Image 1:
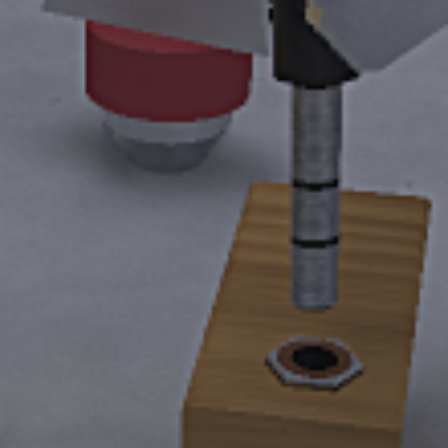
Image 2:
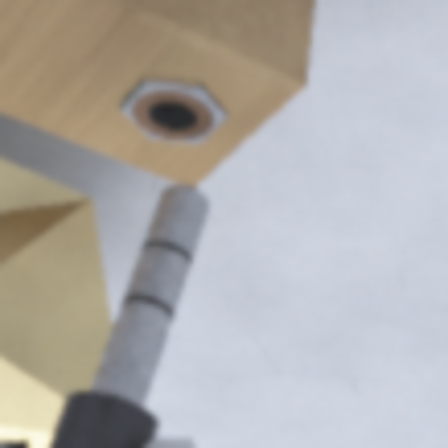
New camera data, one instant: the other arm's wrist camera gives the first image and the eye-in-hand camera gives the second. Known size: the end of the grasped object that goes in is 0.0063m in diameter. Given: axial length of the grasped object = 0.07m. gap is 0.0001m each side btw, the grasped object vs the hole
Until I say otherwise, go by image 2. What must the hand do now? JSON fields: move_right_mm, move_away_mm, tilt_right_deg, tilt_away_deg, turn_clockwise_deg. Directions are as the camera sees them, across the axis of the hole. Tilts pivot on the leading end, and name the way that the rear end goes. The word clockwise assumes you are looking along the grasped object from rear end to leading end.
{"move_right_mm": -3.5, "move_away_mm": -2.0, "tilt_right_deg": 8, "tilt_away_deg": -2, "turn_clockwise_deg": 0}
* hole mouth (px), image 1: (314, 358)
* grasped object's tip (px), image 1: (314, 306)
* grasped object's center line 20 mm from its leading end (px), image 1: (315, 155)
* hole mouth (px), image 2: (173, 115)
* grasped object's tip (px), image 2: (188, 194)
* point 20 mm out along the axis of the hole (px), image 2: (148, 248)
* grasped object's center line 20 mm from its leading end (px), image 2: (139, 334)
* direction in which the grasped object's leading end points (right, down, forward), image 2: [0.18, -0.80, 0.58]
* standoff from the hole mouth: 10.1 mm
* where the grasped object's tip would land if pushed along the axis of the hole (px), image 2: (198, 129)
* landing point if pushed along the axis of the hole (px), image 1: (307, 372)
